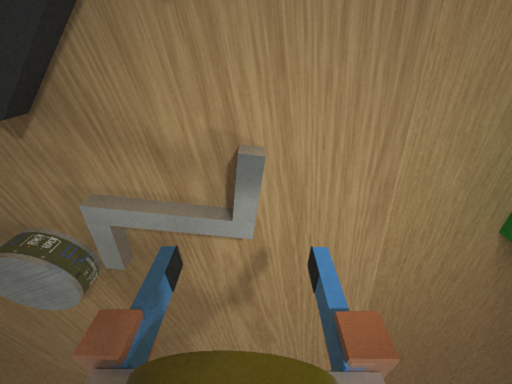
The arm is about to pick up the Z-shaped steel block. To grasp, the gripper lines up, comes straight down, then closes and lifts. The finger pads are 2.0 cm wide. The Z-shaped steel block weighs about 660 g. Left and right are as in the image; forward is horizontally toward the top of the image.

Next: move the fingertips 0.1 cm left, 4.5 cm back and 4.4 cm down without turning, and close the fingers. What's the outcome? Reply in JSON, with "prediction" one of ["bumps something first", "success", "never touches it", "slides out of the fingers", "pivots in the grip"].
{"prediction": "never touches it"}

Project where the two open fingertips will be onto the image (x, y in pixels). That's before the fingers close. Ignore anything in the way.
(202, 249) and (292, 249)
